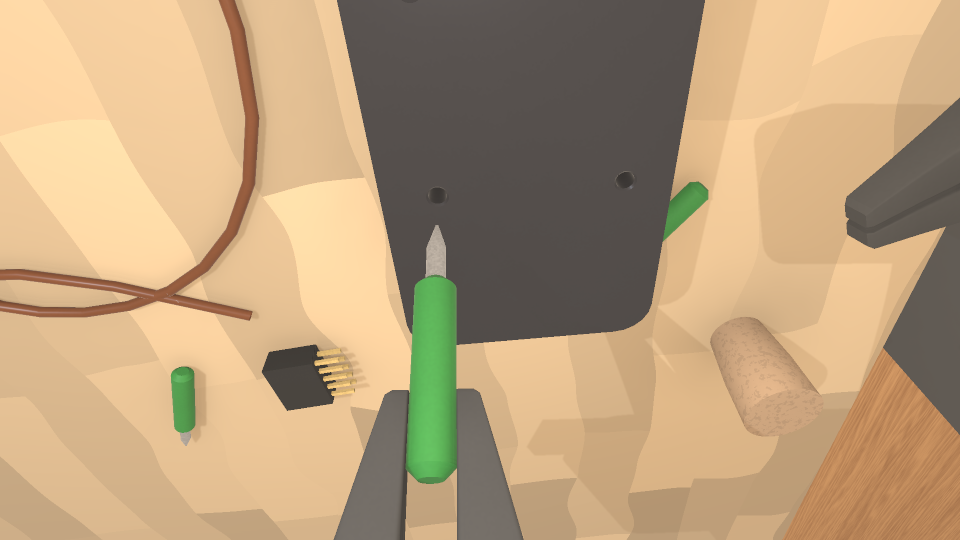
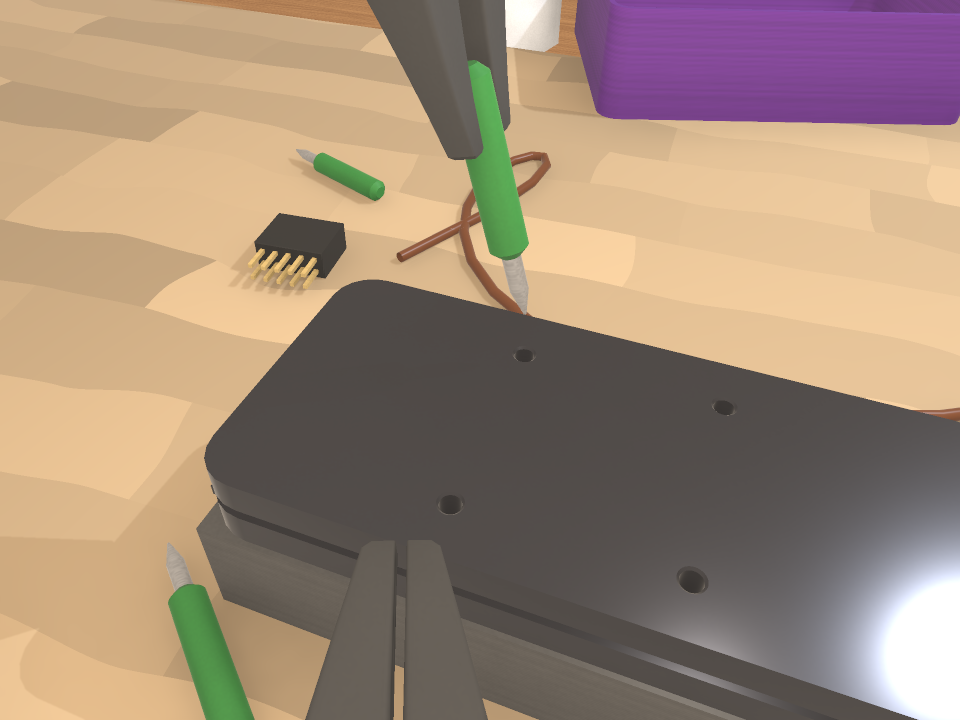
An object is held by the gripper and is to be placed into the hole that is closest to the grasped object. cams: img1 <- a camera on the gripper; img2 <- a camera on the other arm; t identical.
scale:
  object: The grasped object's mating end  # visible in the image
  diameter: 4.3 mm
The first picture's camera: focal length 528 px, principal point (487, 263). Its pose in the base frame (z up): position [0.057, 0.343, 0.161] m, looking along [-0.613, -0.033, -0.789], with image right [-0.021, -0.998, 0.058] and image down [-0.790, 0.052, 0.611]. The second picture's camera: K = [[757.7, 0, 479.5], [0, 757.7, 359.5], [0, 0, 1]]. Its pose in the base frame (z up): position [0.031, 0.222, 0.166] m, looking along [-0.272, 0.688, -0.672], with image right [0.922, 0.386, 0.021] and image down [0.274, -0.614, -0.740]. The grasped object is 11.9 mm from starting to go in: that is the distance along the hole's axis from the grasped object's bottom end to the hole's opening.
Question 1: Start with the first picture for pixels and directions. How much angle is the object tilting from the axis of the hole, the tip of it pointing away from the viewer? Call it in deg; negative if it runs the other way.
-17
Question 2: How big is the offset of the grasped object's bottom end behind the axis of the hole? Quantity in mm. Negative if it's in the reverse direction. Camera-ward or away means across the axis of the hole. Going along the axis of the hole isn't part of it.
0.6
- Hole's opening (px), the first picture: (437, 196)
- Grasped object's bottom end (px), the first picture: (437, 225)
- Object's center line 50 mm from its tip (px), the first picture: (431, 447)
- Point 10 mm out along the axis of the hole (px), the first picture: (436, 218)
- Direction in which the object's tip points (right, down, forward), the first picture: [-0.04, -0.81, 0.58]
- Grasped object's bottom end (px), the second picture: (525, 313)
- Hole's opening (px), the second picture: (524, 354)
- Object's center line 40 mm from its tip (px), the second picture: (484, 144)
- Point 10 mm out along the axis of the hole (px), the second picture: (527, 321)
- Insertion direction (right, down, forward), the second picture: [-0.02, 0.74, 0.67]
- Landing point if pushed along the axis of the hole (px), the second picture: (522, 353)
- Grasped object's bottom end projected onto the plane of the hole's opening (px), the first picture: (437, 198)
